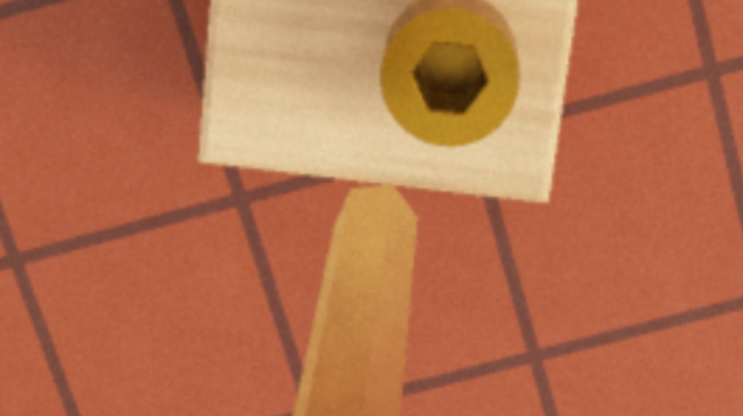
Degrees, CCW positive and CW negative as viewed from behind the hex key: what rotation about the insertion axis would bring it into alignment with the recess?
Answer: -12.4°

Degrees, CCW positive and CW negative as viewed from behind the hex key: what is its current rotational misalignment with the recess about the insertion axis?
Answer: 12.4°

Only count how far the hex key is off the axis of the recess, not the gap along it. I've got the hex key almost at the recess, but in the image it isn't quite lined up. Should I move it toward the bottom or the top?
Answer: top

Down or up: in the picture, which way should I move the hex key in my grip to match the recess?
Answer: up

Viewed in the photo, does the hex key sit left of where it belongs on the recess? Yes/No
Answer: Yes

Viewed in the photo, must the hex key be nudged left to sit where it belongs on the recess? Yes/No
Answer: No
